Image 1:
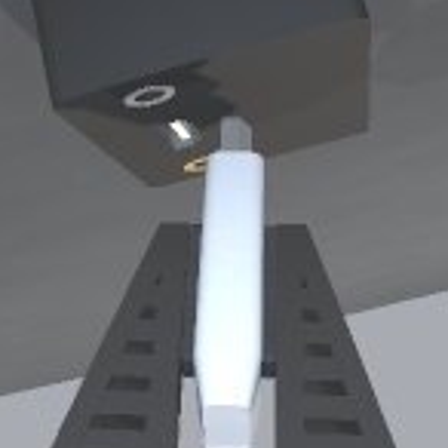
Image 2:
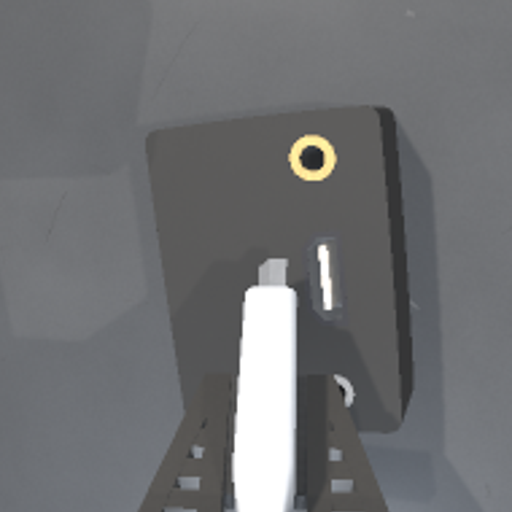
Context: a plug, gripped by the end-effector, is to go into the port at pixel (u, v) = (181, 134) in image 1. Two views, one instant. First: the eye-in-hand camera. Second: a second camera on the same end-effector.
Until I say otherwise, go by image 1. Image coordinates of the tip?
(237, 150)
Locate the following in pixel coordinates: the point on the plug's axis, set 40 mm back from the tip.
(228, 376)
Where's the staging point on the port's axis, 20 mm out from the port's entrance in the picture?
(210, 257)
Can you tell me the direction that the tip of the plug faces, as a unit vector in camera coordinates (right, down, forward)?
[0.03, -0.81, 0.59]
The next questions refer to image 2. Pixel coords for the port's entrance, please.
(324, 279)
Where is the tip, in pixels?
(273, 287)
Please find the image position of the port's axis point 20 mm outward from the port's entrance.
(295, 307)
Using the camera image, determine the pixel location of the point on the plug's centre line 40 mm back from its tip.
(265, 488)
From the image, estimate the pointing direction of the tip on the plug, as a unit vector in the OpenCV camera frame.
[0.03, -0.81, 0.59]
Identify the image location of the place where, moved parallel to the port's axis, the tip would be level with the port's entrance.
(280, 281)
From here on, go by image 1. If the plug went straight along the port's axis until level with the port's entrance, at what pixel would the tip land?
(230, 120)
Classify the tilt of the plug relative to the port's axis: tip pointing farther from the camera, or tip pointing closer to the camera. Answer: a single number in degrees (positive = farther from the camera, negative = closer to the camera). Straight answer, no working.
31
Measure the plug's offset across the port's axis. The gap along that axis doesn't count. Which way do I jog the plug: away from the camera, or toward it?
away
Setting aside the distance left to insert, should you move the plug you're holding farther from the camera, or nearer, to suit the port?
Farther
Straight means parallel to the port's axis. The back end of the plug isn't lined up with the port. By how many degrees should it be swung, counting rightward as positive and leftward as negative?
+12°
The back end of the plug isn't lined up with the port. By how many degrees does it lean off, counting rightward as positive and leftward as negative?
-12°
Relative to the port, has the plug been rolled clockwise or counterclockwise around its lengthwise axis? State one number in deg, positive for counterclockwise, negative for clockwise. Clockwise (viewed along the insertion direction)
-11
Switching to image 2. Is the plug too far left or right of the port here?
left
